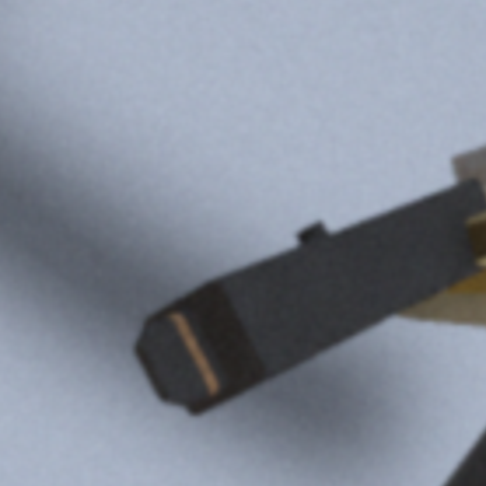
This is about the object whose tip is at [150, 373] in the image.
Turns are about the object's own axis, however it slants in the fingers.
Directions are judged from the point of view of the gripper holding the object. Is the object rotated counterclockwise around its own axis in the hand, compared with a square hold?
No

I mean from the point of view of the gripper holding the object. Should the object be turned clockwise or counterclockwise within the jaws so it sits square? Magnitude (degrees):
10.1° counterclockwise

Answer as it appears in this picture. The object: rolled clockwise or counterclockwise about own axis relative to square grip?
Counterclockwise

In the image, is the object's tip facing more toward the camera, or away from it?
Toward
